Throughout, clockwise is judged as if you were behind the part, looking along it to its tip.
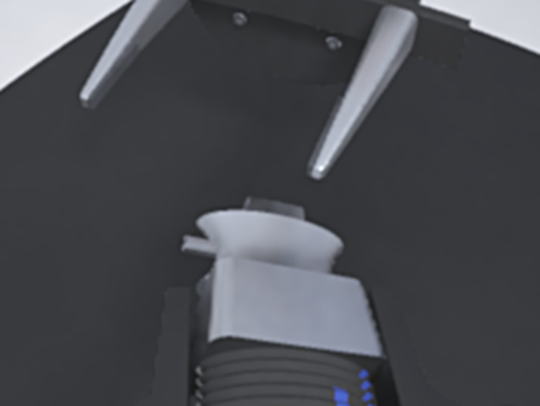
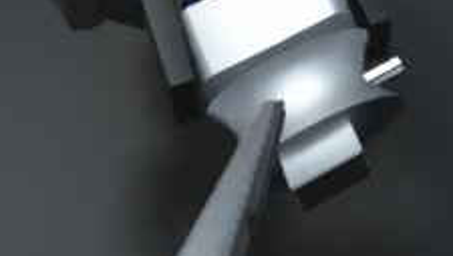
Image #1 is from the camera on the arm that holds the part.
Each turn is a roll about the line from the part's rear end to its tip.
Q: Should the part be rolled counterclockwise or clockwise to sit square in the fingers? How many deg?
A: Counterclockwise, 15°
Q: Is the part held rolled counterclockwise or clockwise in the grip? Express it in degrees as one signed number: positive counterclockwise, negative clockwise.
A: -15
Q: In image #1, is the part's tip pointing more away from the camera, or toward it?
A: Away
